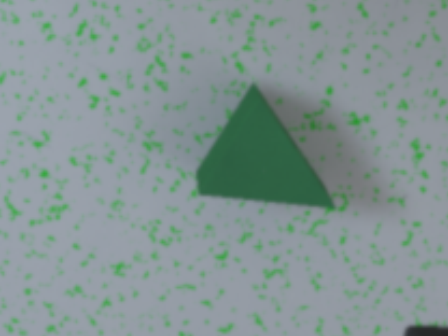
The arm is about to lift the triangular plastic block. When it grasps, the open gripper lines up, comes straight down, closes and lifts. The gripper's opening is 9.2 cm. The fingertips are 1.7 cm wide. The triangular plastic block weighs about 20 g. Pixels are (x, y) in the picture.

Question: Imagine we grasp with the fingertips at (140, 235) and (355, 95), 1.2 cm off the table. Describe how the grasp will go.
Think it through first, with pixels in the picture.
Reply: Way in: clear.
The fingers overlap it by 1.3 cm from their tips.
Width at the pads: 3.6 cm
Once gripped, the pads press on it head-on.
Weight: about 20 g
Center of mass: (261, 157), 0.5 cm horizontally from the middle of where it's gripped
The pads can hold that.
Answer: It's held firmly, and lifts cleanly.
